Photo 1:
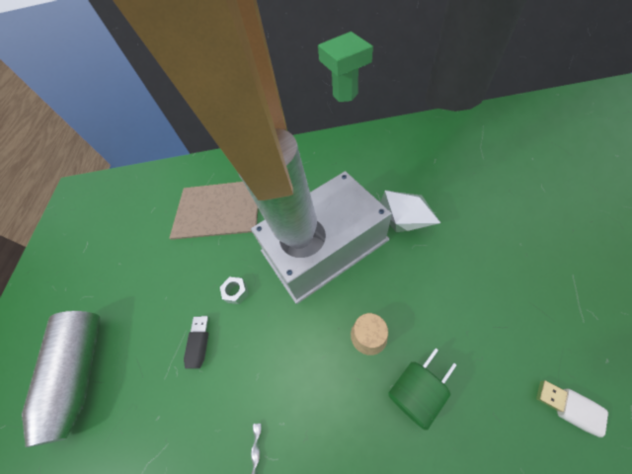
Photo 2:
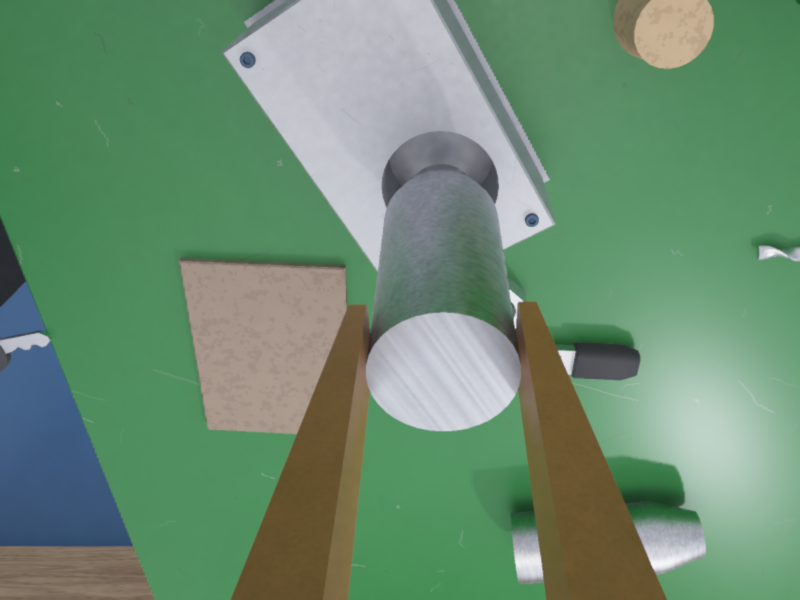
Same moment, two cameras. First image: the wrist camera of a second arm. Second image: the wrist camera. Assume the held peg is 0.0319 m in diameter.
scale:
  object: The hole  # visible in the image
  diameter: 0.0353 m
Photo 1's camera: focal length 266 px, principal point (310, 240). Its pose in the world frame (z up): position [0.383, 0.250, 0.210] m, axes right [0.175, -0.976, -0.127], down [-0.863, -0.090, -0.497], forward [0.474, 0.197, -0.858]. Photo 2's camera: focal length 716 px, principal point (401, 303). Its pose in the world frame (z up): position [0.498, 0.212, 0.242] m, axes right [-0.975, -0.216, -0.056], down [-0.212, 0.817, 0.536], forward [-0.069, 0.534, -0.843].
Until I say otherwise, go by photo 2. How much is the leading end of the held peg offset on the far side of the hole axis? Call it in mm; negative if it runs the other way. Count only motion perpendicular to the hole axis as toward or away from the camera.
2

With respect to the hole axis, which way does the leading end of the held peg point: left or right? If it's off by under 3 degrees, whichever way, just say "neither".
neither

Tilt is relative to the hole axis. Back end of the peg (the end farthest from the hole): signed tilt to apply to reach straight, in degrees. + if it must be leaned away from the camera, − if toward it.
-3°

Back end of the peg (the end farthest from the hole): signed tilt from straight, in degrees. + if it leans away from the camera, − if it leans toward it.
3°
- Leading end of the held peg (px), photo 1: (299, 236)
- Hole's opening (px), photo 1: (302, 236)
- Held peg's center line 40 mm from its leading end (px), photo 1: (286, 205)
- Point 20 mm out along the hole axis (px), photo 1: (297, 221)
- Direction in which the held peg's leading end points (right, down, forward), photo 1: [0.17, 0.48, 0.86]
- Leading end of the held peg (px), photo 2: (440, 194)
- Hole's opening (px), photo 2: (439, 188)
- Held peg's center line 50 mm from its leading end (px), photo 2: (441, 286)
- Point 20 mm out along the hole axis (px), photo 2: (439, 216)
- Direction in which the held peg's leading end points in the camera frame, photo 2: [0.04, -0.57, 0.82]
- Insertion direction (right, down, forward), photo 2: [0.06, -0.54, 0.84]
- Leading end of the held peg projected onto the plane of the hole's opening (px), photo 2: (440, 193)
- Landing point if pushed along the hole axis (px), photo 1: (299, 237)

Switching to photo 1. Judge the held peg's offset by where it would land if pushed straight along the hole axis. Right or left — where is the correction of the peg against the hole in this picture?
Right

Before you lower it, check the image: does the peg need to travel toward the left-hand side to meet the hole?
No
